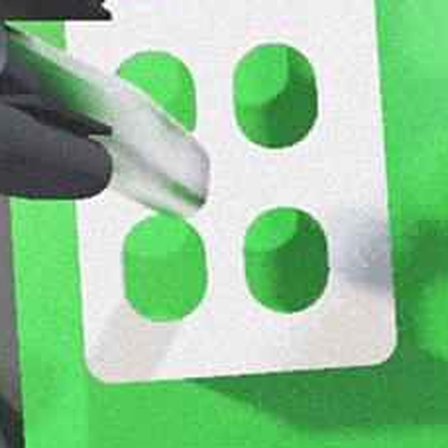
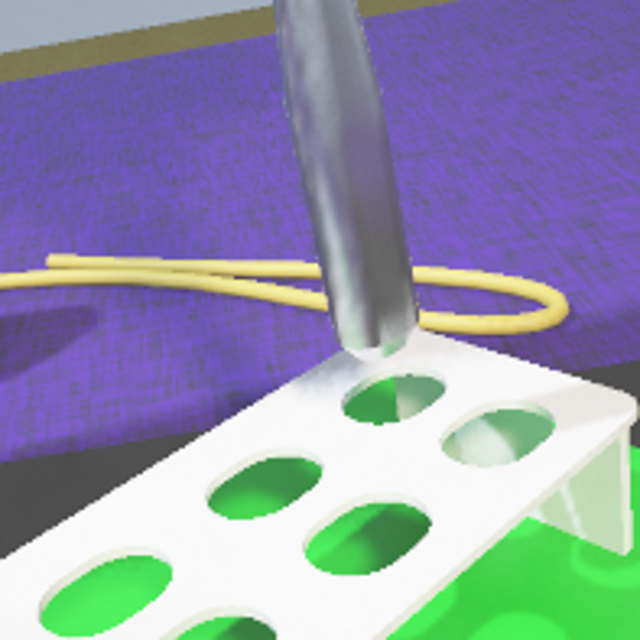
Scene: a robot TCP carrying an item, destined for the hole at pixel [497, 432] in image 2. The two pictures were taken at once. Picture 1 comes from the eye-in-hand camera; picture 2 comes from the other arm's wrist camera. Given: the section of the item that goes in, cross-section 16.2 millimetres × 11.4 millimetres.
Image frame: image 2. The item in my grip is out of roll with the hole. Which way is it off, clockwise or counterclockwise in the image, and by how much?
Clockwise, by 6°.
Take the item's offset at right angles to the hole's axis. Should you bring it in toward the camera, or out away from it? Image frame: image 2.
Out away from it
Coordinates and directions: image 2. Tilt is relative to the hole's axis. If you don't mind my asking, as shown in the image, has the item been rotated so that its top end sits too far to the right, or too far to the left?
Its top end sits 2° too far to the left.
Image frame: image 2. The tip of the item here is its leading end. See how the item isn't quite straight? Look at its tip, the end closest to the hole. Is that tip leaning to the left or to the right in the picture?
Right
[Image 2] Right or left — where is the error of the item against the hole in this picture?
Left
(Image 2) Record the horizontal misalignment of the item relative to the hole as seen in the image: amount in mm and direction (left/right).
19 mm left
